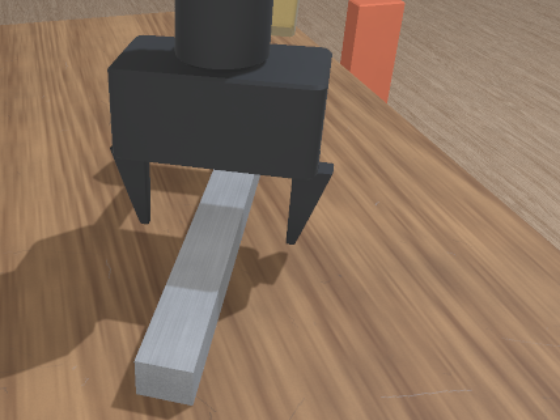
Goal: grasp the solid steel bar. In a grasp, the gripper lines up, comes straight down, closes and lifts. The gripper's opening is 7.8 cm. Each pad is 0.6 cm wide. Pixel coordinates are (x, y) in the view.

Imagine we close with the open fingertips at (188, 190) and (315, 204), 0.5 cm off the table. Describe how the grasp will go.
It swings in the fingers, since they grip too far from its center of mass.
